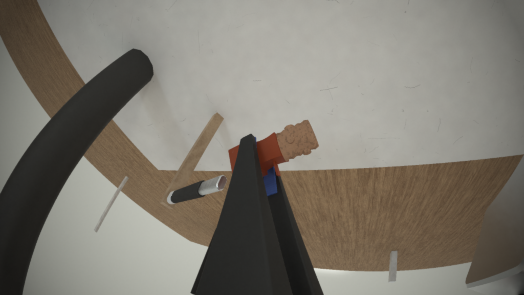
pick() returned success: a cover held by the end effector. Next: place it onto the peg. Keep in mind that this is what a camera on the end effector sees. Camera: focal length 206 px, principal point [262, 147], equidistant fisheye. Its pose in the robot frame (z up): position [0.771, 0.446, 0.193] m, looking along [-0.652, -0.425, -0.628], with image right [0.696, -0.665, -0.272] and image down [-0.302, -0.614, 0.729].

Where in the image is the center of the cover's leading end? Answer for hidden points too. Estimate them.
[237, 166]
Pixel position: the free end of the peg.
[222, 182]
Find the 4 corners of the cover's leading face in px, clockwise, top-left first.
[227, 149], [241, 156], [246, 183], [232, 179]
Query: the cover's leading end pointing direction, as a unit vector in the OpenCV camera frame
[-0.85, 0.40, 0.34]
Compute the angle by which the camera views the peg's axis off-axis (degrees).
36
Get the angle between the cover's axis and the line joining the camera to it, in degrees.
62
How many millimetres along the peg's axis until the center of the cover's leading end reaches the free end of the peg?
10.9 mm
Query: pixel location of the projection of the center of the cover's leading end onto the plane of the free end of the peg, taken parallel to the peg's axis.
[227, 170]
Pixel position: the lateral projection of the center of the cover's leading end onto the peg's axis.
[231, 179]
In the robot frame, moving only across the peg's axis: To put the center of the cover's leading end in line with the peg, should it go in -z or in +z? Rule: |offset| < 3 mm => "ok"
+z
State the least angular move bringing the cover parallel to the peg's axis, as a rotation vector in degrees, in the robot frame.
[0, -18, 10]
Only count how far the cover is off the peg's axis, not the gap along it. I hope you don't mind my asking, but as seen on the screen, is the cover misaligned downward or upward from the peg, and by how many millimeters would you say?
Upward, 6.3 mm
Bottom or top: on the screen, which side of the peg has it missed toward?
top
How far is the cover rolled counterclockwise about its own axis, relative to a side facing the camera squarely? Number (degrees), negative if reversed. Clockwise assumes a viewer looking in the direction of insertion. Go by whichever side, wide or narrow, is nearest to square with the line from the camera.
-27
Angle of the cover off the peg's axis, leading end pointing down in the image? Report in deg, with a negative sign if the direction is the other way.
3
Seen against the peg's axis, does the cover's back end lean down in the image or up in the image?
Up
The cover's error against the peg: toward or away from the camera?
Away
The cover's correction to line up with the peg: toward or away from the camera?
Toward
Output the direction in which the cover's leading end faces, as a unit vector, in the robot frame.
[-0.93, 0.18, 0.31]
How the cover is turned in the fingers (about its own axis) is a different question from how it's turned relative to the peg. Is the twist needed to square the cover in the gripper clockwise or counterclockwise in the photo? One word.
clockwise
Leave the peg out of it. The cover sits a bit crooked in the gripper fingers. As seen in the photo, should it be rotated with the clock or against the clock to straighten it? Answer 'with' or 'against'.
with
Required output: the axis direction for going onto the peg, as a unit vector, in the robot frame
[-1.00, 0.00, 0.00]
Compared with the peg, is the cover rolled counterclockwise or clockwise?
Counterclockwise
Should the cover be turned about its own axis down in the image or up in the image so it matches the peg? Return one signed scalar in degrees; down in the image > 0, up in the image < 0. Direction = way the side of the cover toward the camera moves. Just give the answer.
-28
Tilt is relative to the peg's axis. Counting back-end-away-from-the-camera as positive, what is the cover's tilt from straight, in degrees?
21 degrees
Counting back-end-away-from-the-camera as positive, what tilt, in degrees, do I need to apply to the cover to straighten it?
-21 degrees
